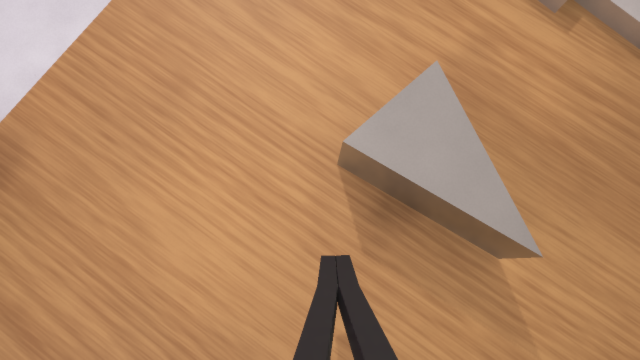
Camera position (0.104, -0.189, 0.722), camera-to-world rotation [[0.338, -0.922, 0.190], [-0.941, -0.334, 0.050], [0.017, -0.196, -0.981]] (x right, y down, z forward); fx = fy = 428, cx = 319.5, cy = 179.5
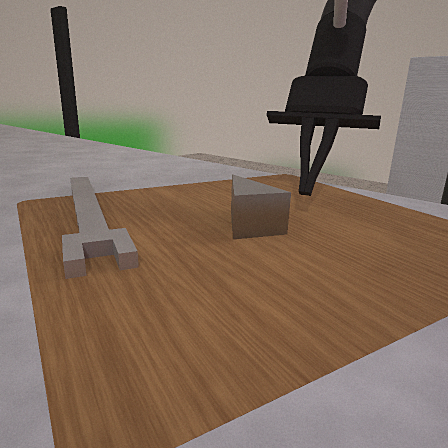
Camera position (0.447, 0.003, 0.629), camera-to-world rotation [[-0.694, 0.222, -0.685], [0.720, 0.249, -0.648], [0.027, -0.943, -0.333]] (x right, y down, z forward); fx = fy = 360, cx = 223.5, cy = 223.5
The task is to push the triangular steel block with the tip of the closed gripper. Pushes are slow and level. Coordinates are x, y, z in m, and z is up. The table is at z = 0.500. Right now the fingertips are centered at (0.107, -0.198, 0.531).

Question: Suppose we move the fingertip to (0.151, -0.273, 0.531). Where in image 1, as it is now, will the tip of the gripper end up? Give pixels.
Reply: (523, 228)

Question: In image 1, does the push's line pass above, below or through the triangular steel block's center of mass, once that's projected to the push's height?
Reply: Below it

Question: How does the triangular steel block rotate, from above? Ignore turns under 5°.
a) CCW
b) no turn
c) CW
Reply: a
